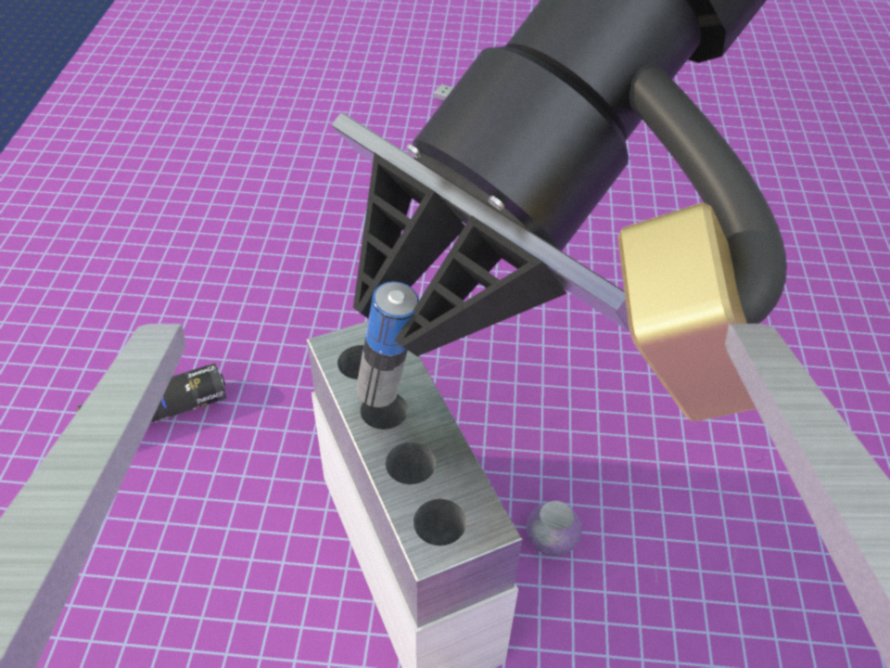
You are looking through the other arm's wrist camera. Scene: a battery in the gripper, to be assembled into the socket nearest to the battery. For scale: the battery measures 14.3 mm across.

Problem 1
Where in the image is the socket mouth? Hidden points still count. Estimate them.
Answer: (384, 410)
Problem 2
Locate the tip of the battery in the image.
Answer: (376, 390)
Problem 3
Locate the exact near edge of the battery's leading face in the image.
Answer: (377, 407)
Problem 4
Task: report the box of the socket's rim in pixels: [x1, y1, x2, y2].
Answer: [360, 391, 408, 429]
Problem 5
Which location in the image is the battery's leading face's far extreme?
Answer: (376, 373)
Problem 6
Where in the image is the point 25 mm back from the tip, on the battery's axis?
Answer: (385, 347)
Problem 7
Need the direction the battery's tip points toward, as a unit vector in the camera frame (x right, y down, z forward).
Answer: [-0.18, 0.61, 0.77]
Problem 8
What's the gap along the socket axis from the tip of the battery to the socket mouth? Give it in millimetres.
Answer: 4.0 mm
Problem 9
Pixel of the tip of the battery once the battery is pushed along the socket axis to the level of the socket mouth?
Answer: (377, 397)
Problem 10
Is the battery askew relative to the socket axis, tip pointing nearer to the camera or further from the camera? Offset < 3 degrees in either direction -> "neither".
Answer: Further
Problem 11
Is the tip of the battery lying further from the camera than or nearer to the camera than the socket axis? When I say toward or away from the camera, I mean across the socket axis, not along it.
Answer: Further
